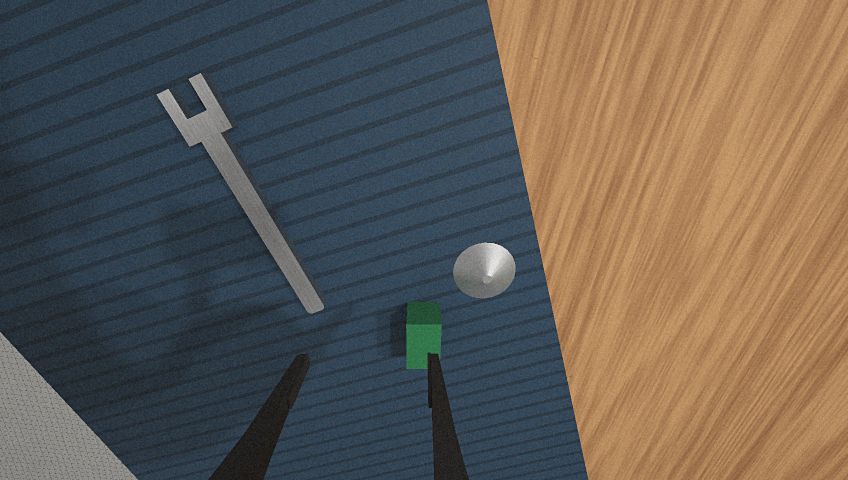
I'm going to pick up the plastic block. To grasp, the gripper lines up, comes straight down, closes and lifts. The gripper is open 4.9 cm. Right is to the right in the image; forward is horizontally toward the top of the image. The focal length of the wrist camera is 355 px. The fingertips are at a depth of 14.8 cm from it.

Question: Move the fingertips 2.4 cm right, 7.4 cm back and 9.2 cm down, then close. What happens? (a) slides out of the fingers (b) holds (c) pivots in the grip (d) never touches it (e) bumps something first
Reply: b

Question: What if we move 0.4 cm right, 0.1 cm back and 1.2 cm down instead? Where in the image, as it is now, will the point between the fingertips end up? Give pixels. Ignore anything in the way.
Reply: [380, 341]

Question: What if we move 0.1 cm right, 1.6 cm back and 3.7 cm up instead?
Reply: [360, 470]

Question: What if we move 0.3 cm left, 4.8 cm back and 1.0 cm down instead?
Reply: [370, 421]

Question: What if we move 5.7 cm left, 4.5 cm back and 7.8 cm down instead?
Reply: [302, 333]
